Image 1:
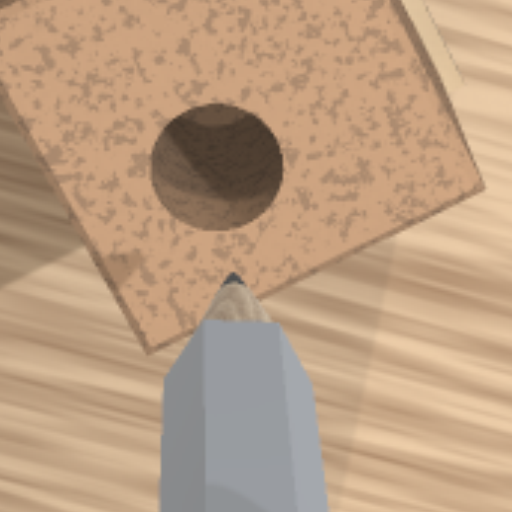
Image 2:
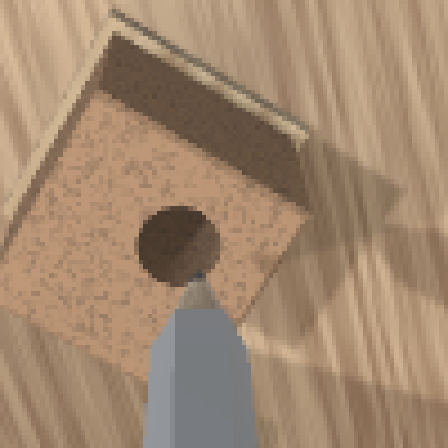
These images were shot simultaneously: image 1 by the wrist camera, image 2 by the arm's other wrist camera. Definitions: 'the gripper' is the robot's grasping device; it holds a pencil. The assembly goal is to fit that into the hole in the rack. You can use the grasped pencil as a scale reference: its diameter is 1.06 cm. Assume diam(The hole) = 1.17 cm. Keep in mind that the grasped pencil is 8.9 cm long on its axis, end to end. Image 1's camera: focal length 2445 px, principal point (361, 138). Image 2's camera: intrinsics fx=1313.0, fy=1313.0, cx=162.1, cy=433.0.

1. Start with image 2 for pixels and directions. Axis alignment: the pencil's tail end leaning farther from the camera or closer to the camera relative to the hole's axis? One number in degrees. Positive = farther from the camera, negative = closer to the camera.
0
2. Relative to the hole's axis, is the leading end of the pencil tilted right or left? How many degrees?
0°
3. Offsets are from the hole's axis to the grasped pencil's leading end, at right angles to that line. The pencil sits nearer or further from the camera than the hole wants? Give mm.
Nearer, 3.0 mm.
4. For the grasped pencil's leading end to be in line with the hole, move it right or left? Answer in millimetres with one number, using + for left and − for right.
+2.6
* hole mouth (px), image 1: (216, 168)
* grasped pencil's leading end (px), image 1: (233, 278)
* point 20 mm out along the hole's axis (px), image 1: (218, 237)
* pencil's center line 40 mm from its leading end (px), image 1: (242, 476)
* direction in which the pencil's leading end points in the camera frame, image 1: [-0.07, -0.26, 0.96]
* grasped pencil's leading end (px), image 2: (198, 275)
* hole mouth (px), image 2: (178, 246)
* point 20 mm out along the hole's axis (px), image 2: (177, 299)
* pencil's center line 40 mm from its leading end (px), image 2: (200, 418)
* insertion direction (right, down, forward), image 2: [0.02, -0.45, 0.89]
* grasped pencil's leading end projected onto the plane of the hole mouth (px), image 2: (197, 226)
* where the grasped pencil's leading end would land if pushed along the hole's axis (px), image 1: (229, 208)
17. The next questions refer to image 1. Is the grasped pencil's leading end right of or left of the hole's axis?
right
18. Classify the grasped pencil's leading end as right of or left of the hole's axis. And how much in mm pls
right, 1.0 mm
